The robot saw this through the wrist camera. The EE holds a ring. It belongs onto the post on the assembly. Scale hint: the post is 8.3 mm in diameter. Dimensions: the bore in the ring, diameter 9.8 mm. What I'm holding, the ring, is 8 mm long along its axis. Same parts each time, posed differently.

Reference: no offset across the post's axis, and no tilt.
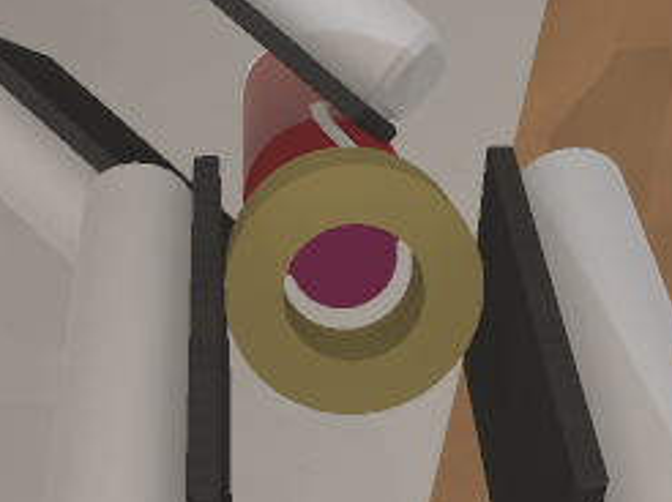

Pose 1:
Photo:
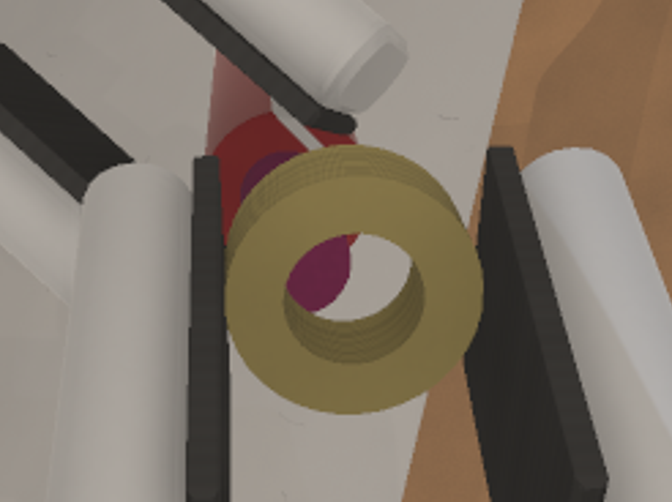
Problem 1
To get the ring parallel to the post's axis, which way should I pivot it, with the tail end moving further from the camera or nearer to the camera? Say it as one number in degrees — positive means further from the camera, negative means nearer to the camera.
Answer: -4
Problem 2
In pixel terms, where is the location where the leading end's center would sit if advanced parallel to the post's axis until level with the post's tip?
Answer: (344, 257)

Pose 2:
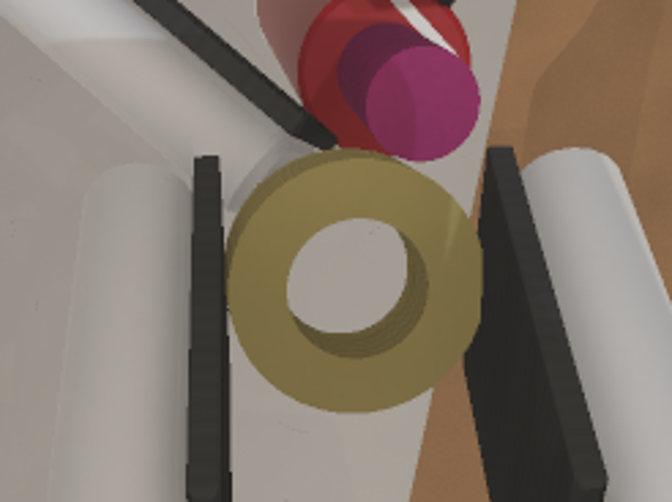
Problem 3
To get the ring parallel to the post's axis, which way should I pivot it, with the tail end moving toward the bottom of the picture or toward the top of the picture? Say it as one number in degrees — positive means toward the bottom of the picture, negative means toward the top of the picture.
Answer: 4
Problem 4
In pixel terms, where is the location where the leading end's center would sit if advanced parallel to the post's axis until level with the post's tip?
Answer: (340, 264)

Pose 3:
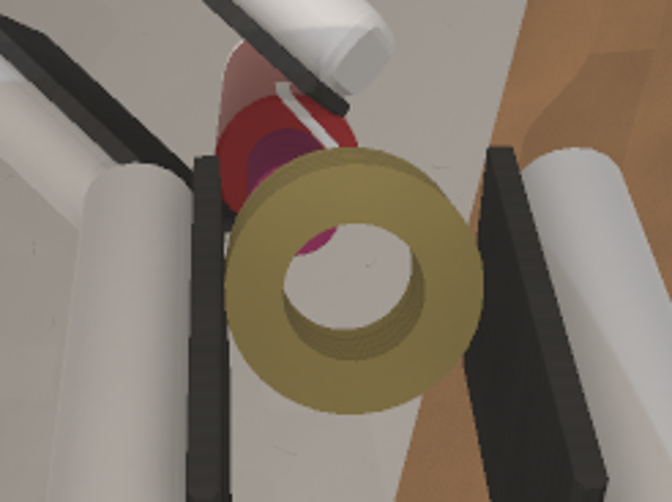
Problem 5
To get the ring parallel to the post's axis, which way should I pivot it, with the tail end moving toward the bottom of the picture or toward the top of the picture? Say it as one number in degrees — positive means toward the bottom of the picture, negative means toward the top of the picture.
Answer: 0
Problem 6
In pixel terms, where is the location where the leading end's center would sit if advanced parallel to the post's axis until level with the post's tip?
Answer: (329, 210)

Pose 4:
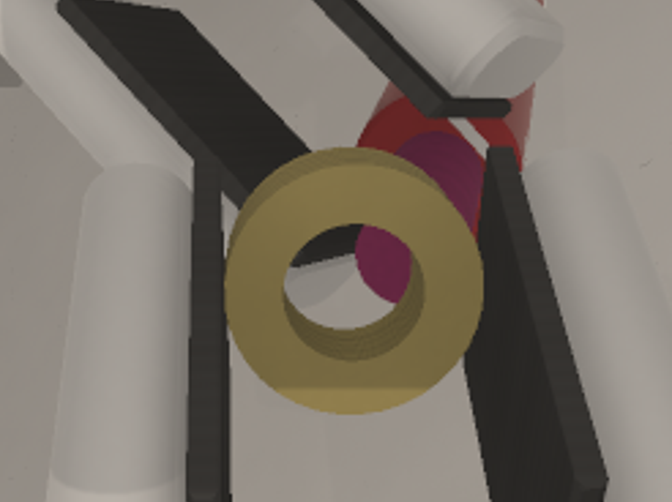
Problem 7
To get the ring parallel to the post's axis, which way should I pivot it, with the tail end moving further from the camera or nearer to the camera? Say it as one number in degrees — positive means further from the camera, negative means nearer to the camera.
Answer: 10
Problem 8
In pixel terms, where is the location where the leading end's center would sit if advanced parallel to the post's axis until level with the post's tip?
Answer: (351, 252)
